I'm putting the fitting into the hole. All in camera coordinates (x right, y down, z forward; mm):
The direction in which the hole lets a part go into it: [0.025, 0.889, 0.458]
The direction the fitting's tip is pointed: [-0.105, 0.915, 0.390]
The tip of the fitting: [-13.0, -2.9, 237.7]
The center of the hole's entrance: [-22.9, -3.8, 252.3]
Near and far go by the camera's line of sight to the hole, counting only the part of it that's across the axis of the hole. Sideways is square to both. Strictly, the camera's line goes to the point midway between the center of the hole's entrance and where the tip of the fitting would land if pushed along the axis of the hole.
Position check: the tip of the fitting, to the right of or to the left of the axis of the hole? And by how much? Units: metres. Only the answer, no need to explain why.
0.0087 m right
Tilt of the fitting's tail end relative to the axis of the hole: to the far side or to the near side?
Far side
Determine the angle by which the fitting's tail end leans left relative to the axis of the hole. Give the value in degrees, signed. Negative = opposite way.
-8
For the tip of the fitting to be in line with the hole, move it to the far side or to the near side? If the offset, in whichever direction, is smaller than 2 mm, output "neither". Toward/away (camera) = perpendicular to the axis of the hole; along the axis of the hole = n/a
Far side
